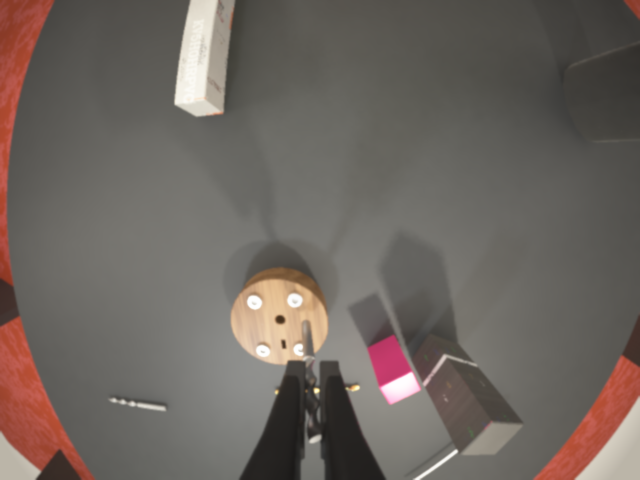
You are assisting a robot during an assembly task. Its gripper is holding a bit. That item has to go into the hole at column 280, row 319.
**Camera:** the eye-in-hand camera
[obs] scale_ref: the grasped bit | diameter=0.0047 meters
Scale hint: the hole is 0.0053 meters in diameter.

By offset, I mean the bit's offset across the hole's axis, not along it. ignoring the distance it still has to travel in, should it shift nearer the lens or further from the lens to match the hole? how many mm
further from the lens, 3.7 mm
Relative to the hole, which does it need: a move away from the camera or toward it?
away
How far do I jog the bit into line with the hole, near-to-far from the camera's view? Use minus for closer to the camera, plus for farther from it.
+3.7 mm
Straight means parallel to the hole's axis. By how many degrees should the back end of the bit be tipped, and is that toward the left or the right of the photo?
4°, toward the left.
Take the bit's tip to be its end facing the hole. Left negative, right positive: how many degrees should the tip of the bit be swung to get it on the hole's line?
4°
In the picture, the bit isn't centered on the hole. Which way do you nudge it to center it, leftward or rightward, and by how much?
Leftward, 12.6 mm
